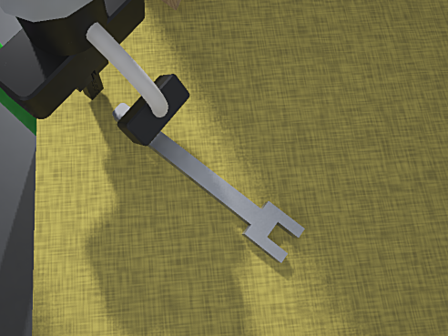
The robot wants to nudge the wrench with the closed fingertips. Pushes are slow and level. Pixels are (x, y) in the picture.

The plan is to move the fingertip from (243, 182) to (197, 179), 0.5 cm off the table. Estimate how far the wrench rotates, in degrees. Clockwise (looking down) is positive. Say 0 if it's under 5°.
0
